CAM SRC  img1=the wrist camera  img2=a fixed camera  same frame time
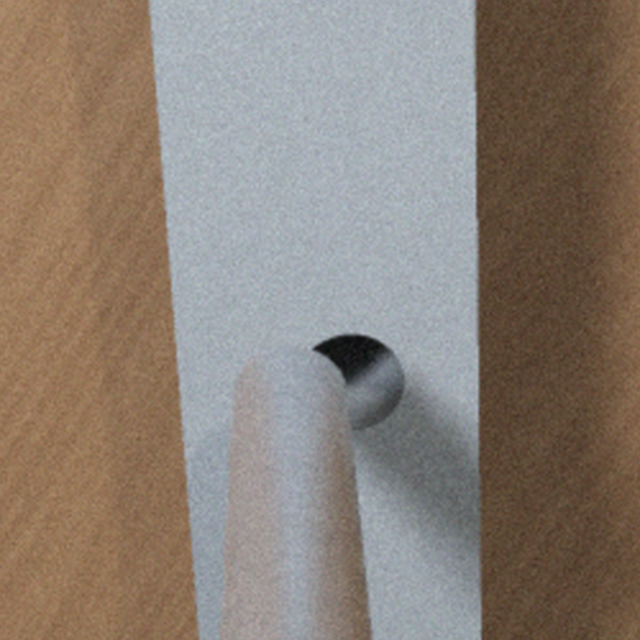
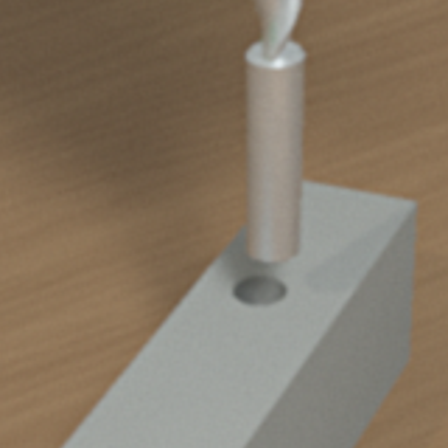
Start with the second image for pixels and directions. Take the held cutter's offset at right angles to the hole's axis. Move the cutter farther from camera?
Yes
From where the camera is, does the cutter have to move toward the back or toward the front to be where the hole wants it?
back
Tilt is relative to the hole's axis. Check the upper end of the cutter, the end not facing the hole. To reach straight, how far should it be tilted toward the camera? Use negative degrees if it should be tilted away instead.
2.0°
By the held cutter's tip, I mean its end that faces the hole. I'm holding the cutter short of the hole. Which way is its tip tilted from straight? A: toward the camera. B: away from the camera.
A
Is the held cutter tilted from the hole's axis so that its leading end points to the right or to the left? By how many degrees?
0.9 deg left
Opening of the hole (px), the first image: (350, 382)
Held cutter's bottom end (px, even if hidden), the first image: (289, 391)
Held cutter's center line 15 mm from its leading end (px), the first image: (293, 537)
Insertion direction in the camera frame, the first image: [0.01, -0.28, 0.96]
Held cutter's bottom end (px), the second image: (273, 253)
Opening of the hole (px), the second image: (259, 291)
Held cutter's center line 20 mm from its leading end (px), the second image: (274, 118)
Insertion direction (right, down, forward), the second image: [0.07, 0.76, 0.64]
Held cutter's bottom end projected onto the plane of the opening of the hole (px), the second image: (273, 315)
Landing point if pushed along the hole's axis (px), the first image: (288, 320)
